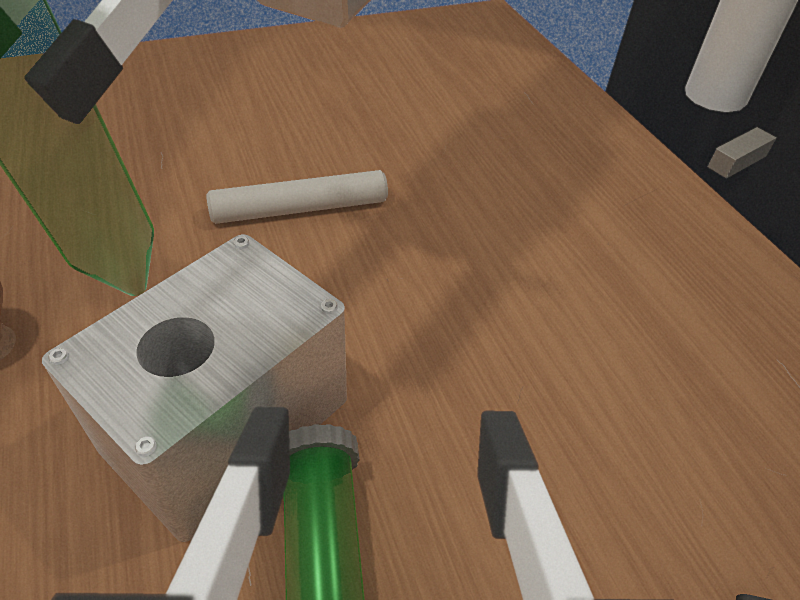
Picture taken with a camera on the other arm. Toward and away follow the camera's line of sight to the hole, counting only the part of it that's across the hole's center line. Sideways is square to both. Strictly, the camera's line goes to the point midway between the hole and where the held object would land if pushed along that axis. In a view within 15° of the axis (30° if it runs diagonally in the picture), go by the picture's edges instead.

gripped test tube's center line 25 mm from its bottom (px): [108, 238]
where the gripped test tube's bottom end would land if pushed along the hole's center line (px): [155, 338]
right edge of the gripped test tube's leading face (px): [146, 284]
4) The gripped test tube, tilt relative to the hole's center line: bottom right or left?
right
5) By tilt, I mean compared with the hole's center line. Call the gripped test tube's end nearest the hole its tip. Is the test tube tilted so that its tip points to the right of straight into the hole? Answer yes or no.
yes
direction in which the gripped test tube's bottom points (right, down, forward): [0.01, 0.59, 0.81]
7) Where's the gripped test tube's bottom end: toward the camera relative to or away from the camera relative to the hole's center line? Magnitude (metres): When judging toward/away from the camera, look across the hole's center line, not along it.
0.0067 m away
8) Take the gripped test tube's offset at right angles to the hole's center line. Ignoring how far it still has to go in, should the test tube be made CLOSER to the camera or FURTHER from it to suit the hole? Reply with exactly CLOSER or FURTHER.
CLOSER
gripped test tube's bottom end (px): [136, 288]
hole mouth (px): [175, 345]
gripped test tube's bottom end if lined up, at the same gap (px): [158, 295]
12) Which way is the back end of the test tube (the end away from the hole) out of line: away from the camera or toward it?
Toward it
